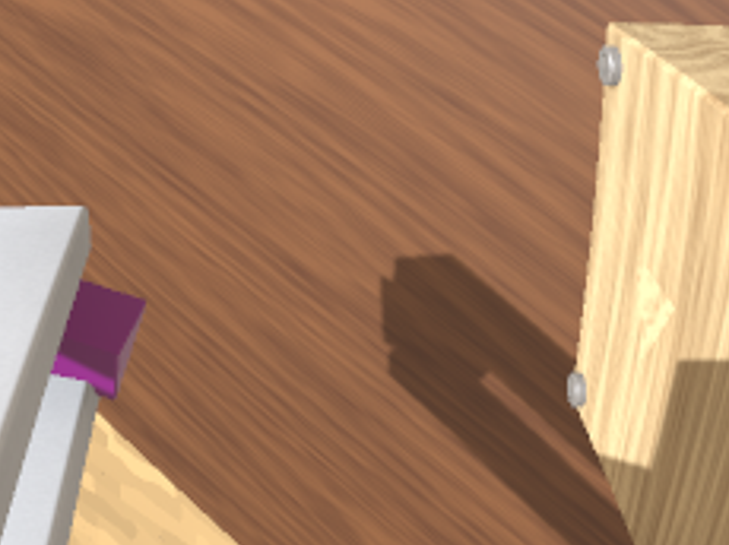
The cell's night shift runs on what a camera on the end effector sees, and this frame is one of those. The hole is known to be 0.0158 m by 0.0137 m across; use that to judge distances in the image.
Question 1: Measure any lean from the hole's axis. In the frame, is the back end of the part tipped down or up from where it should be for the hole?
up
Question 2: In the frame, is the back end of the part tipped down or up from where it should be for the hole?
up
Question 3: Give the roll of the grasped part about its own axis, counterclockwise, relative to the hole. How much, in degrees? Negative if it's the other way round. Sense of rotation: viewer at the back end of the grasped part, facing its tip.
1
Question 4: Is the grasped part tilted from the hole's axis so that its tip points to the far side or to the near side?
far side
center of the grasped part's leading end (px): (127, 352)
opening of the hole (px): (650, 308)
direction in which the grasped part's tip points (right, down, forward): [0.95, 0.31, 0.00]
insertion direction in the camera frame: [1.00, -0.05, -0.07]
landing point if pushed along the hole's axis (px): (650, 326)
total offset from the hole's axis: 2.5 mm
